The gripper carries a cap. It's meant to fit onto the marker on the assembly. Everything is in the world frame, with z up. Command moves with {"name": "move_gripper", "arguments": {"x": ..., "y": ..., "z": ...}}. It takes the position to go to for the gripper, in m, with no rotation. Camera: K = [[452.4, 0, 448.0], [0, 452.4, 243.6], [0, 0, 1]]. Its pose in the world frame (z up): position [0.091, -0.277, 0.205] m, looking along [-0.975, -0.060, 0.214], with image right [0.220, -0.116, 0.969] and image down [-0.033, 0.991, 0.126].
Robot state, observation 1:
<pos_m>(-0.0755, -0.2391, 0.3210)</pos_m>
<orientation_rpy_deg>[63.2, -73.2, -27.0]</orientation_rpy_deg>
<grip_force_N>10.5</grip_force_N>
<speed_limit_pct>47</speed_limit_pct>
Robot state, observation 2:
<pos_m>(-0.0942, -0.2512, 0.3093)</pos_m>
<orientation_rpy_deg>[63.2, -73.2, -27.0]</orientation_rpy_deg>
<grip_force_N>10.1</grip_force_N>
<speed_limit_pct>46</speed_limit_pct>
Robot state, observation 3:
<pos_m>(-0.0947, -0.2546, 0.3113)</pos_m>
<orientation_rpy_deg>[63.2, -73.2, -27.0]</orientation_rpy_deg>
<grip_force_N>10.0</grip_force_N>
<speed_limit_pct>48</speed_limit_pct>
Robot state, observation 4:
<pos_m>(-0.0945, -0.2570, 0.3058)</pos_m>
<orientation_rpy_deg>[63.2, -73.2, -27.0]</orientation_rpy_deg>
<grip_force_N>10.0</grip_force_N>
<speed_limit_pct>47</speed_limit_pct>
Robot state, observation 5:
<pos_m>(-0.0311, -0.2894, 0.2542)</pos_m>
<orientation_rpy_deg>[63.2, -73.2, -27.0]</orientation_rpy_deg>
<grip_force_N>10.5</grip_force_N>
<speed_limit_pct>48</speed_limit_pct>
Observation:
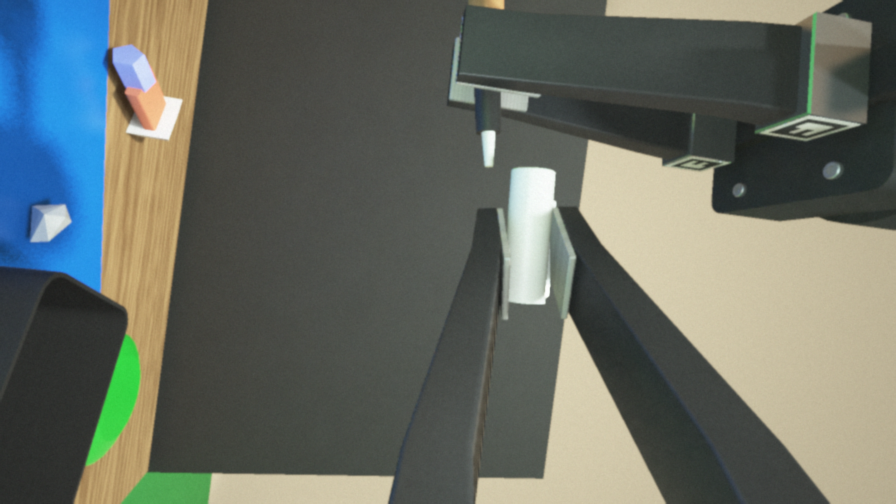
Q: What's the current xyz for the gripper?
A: (-0.0311, -0.2894, 0.2542)
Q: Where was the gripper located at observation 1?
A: (-0.0755, -0.2391, 0.3210)
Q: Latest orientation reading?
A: [63.2, -73.2, -27.0]
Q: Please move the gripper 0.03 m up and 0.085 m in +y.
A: {"name": "move_gripper", "arguments": {"x": -0.0311, "y": -0.2044, "z": 0.2842}}
